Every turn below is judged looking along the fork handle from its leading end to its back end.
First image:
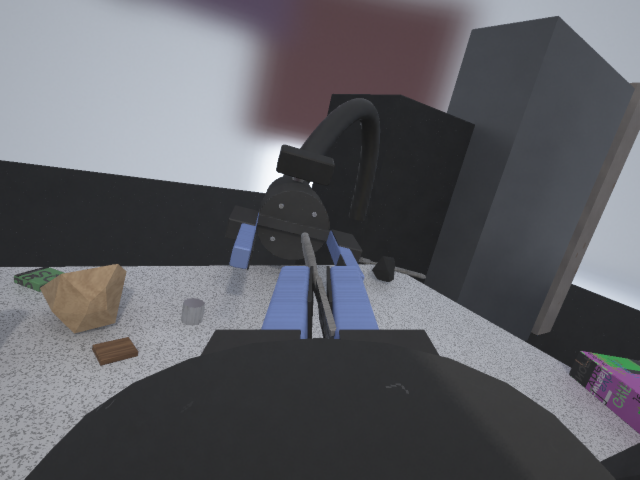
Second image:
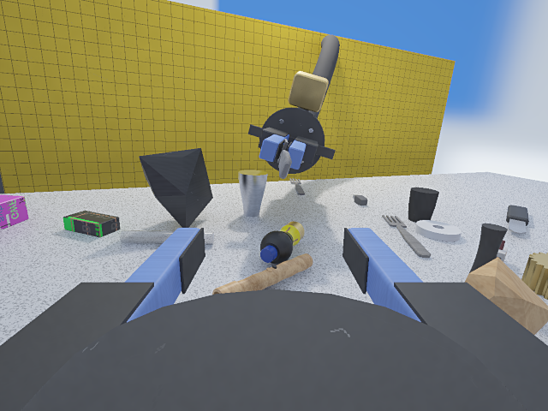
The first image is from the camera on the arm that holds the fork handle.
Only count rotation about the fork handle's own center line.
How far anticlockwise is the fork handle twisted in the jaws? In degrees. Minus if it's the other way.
-4
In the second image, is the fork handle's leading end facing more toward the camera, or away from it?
Toward
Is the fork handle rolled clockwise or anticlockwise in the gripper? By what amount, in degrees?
4° clockwise
